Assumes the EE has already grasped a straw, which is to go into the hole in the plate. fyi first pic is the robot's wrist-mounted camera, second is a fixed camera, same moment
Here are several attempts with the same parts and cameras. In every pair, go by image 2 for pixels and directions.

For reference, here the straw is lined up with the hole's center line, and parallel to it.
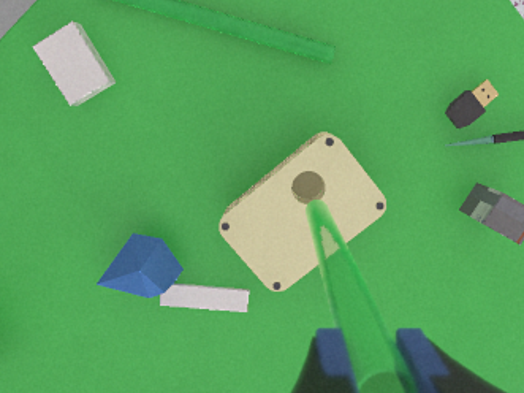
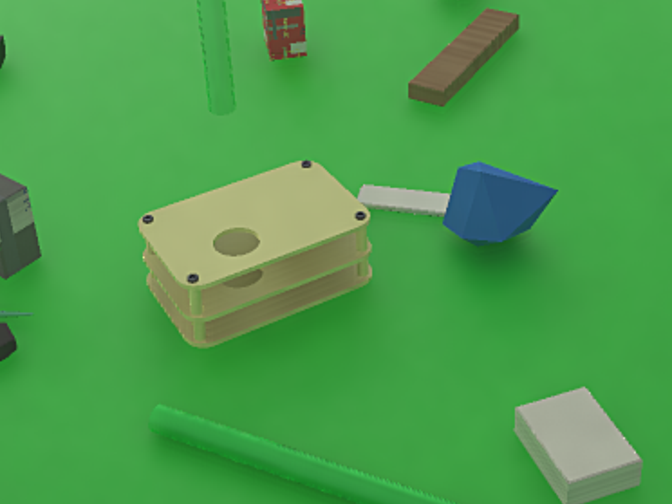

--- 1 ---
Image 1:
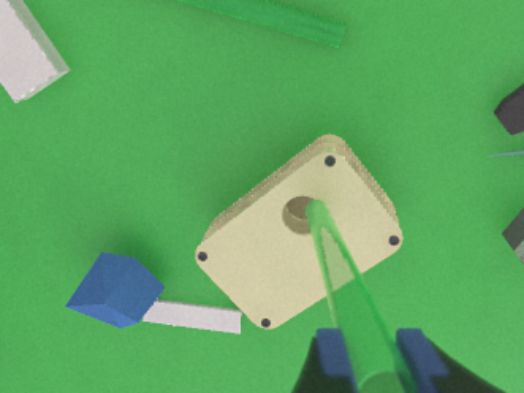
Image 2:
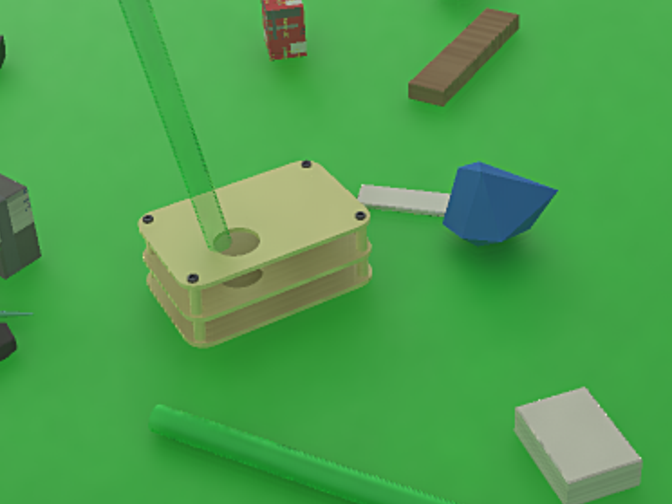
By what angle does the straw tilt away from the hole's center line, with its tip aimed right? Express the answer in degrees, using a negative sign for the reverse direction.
9

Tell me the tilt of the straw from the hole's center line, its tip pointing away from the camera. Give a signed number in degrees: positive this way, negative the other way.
8

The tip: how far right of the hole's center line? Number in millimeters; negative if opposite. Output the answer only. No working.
-7

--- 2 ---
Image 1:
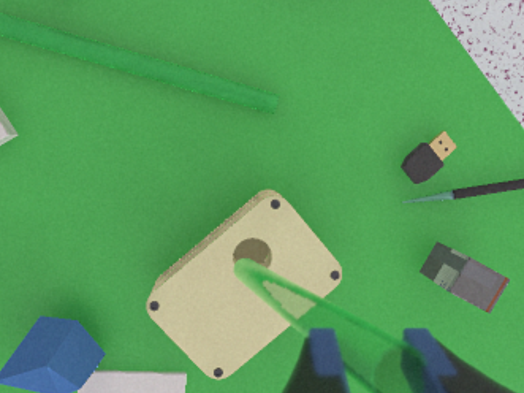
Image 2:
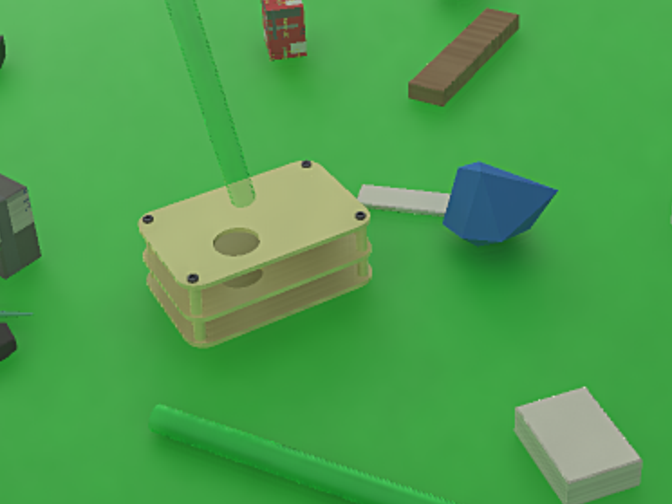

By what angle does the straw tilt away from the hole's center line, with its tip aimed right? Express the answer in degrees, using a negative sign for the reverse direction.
9

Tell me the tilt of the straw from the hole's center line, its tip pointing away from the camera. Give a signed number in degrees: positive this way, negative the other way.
6

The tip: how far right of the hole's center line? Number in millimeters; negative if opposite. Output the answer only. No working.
5

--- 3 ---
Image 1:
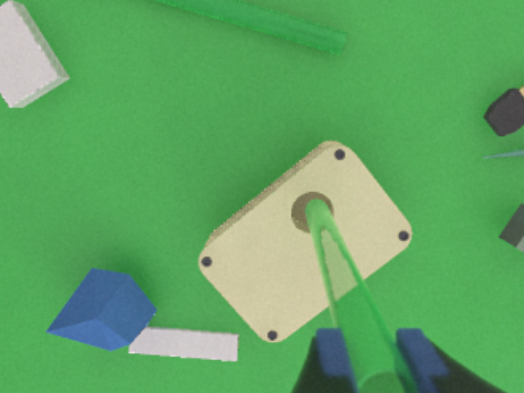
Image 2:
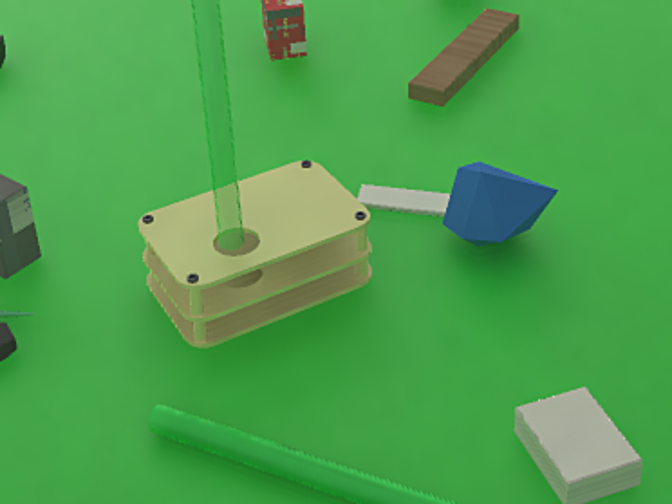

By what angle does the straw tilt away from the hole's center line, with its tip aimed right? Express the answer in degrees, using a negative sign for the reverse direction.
0

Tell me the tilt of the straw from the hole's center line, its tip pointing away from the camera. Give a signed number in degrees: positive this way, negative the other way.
0

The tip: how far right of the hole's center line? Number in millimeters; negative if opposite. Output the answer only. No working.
-2
